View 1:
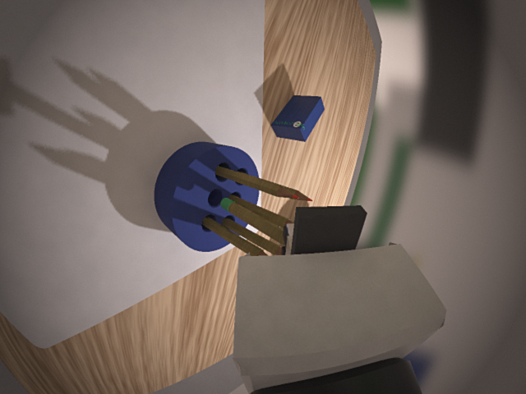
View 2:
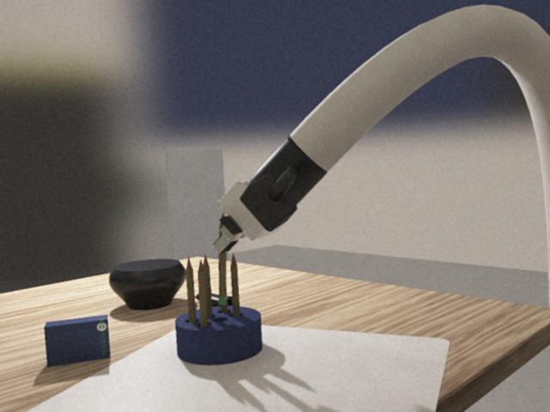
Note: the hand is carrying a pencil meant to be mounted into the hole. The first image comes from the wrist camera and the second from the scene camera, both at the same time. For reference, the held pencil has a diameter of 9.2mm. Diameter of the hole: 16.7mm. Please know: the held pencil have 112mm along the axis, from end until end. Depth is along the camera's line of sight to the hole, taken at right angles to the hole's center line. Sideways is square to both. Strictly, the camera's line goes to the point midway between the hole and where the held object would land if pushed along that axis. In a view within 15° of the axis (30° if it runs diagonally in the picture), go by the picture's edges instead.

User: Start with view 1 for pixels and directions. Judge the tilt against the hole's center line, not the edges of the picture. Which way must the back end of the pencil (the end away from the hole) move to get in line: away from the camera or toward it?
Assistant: Away from the camera

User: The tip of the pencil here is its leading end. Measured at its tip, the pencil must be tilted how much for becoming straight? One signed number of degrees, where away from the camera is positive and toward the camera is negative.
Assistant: -2°

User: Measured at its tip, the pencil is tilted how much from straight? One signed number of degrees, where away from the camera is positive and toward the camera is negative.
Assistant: +2°

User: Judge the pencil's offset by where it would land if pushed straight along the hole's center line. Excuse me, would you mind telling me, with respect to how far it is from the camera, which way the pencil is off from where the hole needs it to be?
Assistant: Too near the camera

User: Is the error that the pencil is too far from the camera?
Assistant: No

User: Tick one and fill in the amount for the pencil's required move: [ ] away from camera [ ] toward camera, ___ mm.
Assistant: Away from camera, 7 mm

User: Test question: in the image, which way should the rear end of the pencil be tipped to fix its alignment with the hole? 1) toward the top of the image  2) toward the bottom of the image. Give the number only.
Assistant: 1
